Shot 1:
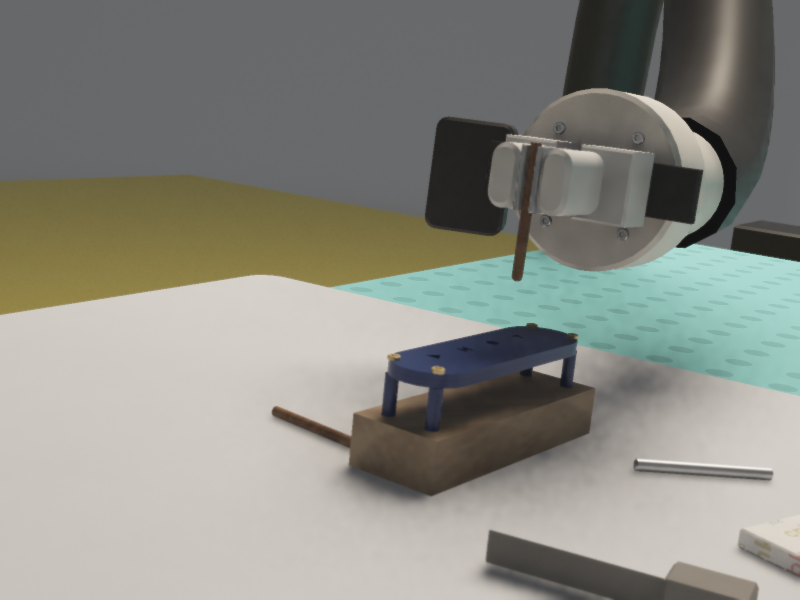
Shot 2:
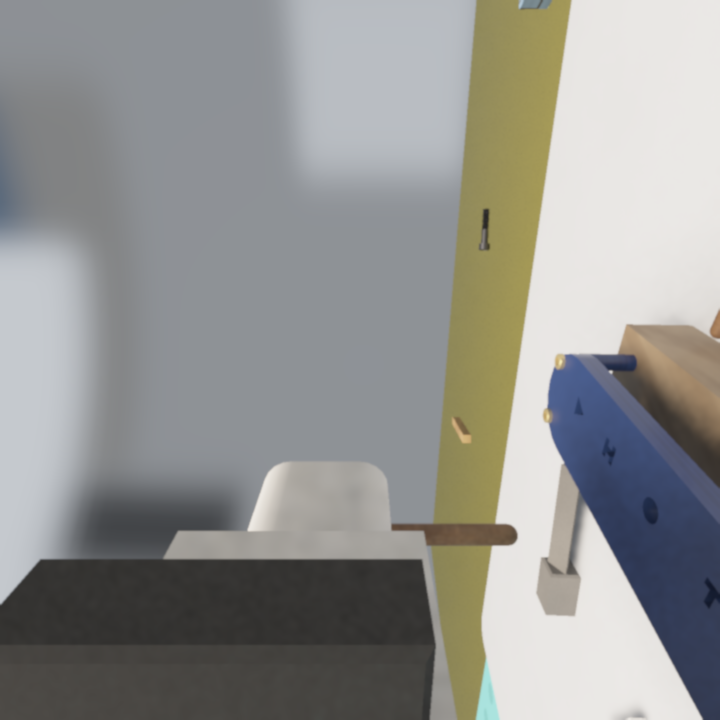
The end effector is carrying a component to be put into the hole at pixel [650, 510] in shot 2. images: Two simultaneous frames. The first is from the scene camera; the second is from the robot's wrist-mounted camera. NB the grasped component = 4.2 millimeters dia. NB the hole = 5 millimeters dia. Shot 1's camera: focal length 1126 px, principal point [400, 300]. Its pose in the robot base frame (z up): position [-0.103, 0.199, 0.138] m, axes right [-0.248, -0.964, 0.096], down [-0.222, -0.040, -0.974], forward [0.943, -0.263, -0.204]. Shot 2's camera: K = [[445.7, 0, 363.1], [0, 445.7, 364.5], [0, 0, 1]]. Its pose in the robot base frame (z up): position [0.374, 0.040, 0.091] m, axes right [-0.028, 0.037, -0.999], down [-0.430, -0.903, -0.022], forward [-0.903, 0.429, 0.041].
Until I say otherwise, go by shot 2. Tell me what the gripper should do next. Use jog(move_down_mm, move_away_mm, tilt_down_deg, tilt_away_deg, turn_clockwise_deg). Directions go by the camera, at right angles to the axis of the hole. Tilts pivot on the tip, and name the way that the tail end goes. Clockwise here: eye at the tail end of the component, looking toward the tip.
jog(-5.4, -3.7, -2, 2, 0)

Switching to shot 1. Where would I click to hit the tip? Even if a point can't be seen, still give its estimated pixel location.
[516, 281]

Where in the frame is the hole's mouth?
[492, 342]

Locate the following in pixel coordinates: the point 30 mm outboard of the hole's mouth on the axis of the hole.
[501, 264]

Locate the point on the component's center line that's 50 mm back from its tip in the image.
[536, 145]

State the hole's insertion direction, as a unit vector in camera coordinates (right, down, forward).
[-0.10, 0.97, 0.20]

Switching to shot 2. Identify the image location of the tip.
[517, 534]

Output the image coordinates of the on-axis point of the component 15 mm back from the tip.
[442, 534]

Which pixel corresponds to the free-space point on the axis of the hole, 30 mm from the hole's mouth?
[493, 505]

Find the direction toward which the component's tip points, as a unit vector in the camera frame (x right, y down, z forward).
[1.00, 0.00, 0.00]

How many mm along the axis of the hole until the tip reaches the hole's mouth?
24.7 mm

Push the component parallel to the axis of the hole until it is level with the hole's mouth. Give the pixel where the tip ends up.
[644, 539]

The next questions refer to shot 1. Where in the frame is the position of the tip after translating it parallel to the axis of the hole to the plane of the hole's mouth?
[508, 346]
